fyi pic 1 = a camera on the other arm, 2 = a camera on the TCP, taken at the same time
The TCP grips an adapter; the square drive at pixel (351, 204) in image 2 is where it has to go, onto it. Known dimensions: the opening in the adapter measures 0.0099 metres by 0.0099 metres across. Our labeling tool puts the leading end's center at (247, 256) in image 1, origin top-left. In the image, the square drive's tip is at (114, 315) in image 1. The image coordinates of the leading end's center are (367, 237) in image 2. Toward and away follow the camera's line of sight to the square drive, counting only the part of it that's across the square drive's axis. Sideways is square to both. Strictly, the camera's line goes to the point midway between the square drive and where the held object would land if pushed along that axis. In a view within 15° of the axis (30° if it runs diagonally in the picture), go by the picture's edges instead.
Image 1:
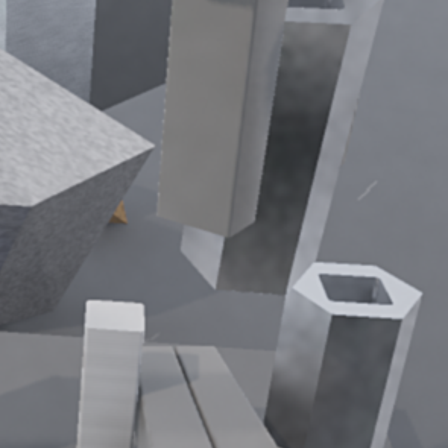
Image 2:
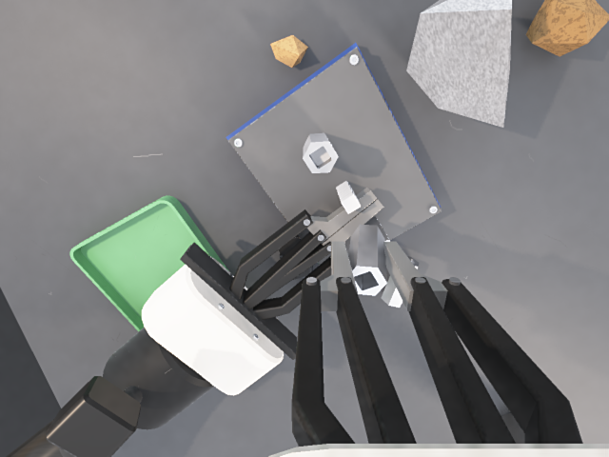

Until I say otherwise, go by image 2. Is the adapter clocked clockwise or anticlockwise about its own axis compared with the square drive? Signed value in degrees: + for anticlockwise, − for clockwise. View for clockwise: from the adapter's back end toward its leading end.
-2
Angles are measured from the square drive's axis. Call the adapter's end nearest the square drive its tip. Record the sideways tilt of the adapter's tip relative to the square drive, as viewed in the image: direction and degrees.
Right, 13°
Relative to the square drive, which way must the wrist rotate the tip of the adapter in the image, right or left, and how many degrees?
Left, 13 degrees
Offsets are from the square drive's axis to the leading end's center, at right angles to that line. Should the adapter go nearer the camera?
Yes
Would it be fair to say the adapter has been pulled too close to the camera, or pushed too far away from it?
pushed
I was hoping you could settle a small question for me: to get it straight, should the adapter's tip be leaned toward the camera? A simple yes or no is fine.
No
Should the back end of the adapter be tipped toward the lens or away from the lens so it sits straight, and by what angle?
Toward the lens, 2°
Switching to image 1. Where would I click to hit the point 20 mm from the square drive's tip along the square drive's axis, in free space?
(124, 203)
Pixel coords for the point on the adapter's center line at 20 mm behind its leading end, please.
(269, 146)
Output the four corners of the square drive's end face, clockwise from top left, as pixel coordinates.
(87, 300), (143, 303), (144, 331), (85, 327)
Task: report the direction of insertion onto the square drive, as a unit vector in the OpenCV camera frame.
[-0.01, 0.88, 0.48]
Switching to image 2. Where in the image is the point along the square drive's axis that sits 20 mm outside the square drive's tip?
(355, 215)
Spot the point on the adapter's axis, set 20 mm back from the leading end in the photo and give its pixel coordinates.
(366, 255)
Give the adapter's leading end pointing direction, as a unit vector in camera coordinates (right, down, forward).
[0.19, -0.49, 0.85]
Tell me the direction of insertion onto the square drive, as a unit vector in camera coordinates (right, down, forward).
[0.00, -0.39, 0.92]
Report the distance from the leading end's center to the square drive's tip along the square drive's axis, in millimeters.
13
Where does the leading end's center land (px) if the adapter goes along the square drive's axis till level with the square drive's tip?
(364, 229)
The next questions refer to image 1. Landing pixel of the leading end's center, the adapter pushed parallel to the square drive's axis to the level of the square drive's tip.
(236, 328)
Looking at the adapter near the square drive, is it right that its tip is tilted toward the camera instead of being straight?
No
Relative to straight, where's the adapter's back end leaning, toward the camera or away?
It's leaning toward the camera.
